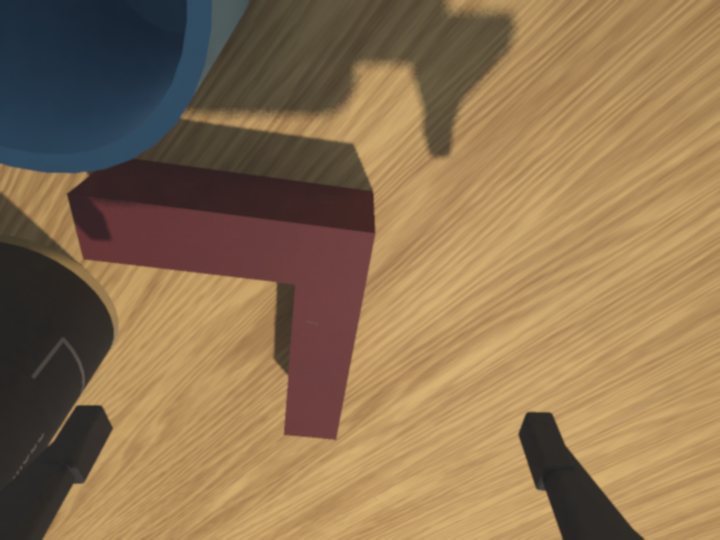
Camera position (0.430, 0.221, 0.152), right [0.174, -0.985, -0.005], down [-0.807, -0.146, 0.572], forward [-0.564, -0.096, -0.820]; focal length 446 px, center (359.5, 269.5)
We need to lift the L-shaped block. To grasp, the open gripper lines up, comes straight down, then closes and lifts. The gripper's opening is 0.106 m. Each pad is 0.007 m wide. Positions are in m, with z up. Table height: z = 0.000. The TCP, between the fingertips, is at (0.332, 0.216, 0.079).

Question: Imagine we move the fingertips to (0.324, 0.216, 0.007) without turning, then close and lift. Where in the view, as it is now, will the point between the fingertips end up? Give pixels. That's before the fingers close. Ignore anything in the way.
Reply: (328, 279)

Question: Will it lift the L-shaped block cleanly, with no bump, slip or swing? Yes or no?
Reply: Yes
